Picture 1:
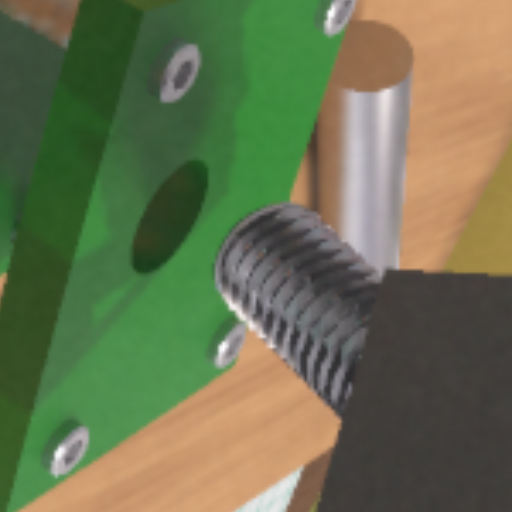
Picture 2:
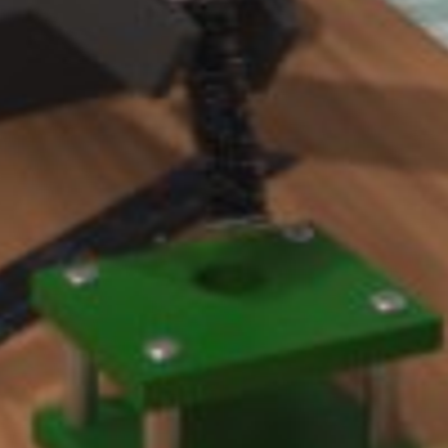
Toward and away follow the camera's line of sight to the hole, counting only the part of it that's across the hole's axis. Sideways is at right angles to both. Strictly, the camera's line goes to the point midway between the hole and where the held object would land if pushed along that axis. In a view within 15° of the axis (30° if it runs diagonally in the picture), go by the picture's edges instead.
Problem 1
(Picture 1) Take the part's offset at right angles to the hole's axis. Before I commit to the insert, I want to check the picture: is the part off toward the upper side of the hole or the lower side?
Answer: It's off toward the upper side in the picture.

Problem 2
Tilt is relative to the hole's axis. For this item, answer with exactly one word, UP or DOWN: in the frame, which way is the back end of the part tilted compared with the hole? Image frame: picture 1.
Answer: DOWN

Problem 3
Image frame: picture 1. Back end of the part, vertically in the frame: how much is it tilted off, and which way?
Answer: 12.0°, down

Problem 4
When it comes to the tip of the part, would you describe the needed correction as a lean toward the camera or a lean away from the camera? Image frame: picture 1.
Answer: Toward

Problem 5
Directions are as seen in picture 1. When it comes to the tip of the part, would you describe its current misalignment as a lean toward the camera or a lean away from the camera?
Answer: Away

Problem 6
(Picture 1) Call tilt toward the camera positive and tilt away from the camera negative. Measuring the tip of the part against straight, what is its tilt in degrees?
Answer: -26.6°
